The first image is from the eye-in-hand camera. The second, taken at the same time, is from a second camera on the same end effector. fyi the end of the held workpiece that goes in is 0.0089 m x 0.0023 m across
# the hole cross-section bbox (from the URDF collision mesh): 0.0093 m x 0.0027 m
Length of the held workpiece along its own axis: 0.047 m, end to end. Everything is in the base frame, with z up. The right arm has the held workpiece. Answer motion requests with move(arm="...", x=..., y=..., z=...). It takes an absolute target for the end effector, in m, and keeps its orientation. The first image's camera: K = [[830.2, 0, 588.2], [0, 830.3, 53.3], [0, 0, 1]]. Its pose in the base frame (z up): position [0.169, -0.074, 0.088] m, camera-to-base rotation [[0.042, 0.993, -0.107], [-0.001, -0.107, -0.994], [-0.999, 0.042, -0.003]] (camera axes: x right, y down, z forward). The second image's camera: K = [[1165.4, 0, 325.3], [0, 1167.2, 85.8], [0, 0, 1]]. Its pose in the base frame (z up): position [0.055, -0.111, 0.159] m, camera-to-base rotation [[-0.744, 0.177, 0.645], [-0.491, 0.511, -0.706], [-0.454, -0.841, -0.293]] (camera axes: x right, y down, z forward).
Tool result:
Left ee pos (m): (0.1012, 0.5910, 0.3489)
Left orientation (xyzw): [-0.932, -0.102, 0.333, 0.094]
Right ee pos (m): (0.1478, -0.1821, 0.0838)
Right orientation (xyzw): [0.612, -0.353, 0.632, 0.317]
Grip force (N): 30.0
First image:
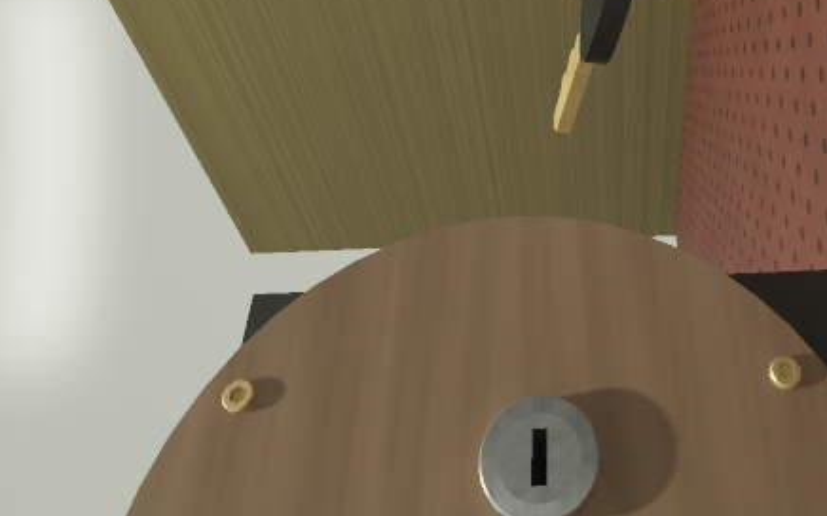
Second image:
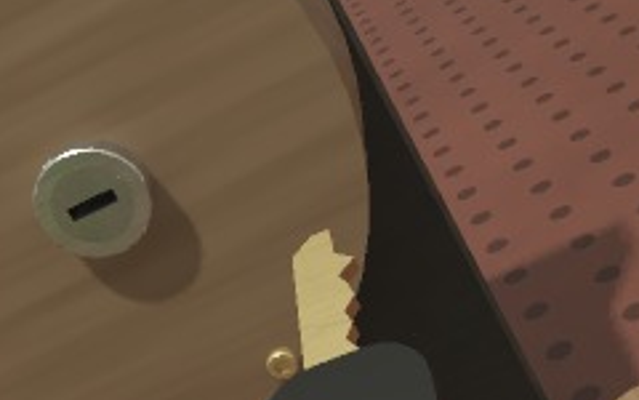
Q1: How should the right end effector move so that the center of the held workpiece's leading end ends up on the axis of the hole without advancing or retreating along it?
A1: move(arm="right", x=0.1835, y=-0.1585, z=0.0901)

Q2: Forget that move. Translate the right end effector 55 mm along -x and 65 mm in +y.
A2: move(arm="right", x=0.0928, y=-0.1171, z=0.0838)
